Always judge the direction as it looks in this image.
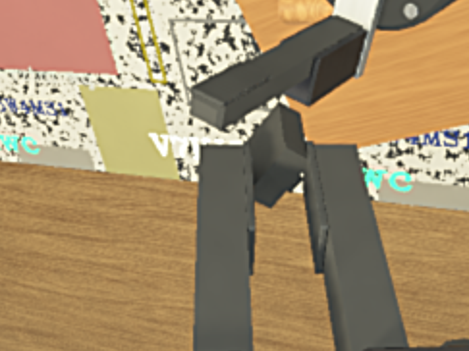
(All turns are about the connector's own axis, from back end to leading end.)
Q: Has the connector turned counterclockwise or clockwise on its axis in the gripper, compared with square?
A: clockwise
